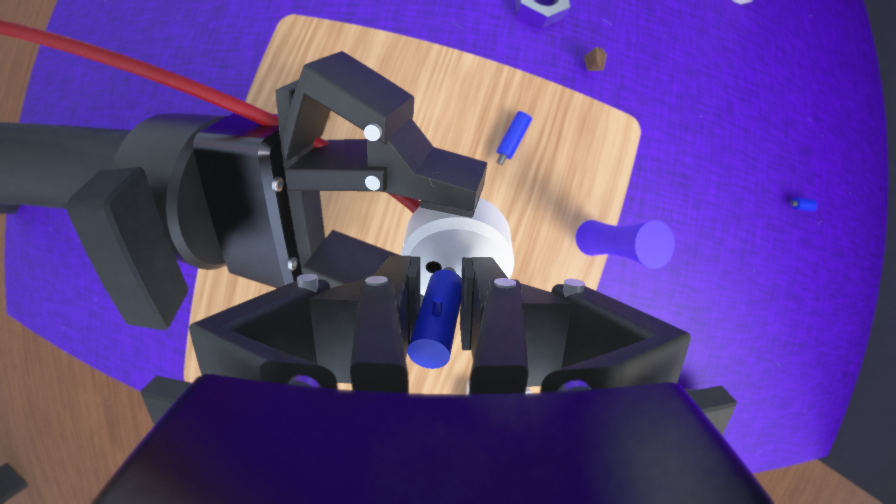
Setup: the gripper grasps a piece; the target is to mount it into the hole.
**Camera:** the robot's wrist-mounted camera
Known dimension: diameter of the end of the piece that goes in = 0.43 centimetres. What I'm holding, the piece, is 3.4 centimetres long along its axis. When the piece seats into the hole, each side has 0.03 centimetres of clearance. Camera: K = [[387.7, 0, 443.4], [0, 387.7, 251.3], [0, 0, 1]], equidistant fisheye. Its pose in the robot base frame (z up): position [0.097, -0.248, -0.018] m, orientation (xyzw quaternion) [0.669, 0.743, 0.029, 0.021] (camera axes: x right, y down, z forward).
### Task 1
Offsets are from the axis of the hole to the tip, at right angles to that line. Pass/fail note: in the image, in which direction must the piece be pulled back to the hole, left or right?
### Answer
Left
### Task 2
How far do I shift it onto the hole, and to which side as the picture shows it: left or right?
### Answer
4.8 mm to the left
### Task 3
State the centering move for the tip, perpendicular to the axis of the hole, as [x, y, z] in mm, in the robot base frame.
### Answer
[0.4, -4.8, -0.3]
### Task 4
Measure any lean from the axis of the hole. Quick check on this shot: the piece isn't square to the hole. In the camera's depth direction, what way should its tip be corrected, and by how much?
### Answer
Toward the camera, 6°
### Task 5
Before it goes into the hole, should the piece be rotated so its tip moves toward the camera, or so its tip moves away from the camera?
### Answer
It should be rotated so its tip moves toward the camera.
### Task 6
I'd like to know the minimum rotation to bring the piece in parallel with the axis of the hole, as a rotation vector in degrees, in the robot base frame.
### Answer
[-5, 6, 4]
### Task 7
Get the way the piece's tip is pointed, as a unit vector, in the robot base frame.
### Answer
[-0.47, 0.11, -0.87]
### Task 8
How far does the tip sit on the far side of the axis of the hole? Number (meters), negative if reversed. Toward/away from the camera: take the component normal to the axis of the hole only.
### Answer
-0.0004
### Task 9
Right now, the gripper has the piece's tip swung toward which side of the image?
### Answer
Right
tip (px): (449,272)
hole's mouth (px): (433,267)
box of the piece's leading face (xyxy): [442, 266, 456, 278]
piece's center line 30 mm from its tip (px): (431,343)
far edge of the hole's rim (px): (433,273)
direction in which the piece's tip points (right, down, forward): [0.15, -0.52, 0.84]
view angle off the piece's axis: 36 degrees
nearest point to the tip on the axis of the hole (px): (433,272)
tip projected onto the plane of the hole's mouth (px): (449,267)
